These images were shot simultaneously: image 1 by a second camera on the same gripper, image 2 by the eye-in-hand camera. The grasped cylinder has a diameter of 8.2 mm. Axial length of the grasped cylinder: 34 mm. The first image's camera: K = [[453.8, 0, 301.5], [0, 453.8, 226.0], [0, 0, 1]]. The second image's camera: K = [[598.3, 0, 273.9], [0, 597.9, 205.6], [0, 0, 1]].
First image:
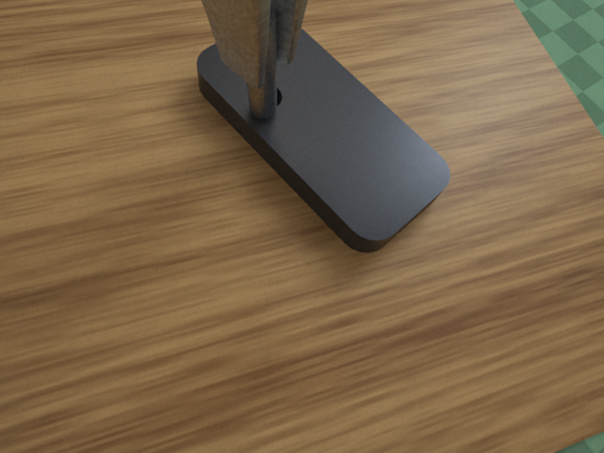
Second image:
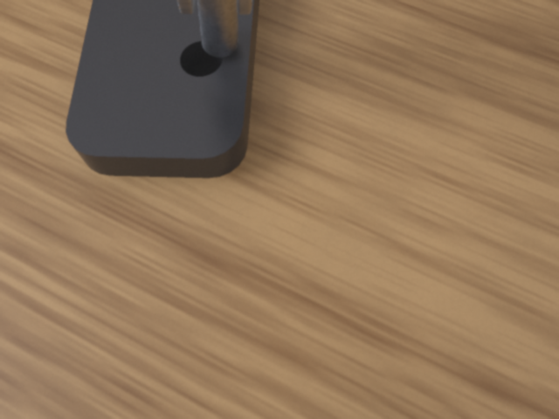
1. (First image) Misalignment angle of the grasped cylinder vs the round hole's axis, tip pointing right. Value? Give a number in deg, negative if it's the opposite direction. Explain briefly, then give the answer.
Tip at [263, 106]
10 mm back along its center line: [261, 84]
If it were straight, that would be at [265, 83]
The difference has a component of 3.3 px left
At about 3.65 px/mm, that's 3.3 / 3.65 = 0.9 mm
Its top leans asin(0.9 / 10) = 5° that way, so its tip points right
=> 5

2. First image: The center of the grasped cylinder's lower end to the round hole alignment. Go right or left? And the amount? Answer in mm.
Right, 0.6 mm

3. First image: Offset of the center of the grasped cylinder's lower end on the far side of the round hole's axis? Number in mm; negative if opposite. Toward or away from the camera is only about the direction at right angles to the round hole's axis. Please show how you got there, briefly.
The first image: tip at [263, 106], round hole at [266, 96]
The second image: tip at [220, 42], round hole at [201, 58]
Let g be the gap along the axis, d the offset away from the first image's camera, and s the offset to the right in the first image
s ≈ -0.6 mm
In the first image it looks -3.1 mm out along the axis: 0.64 g + 0.77 d = -3.1
In the second image it looks 2.5 mm out along the axis: 0.62 g - 0.35 d + 0.7 s = 2.5
Solving: g = 1.7 mm, d = -5.4 mm
=> -5.4
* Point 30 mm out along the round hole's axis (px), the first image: [273, 14]
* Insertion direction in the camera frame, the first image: [-0.14, 0.40, 0.90]
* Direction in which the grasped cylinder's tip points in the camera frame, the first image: [-0.04, 0.36, 0.93]
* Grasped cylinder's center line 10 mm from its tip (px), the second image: [218, 12]
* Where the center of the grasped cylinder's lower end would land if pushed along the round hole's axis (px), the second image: [221, 46]
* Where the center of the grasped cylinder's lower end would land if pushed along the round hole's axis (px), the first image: [262, 110]

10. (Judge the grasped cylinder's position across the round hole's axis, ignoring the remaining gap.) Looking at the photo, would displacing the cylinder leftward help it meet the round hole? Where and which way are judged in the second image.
Yes
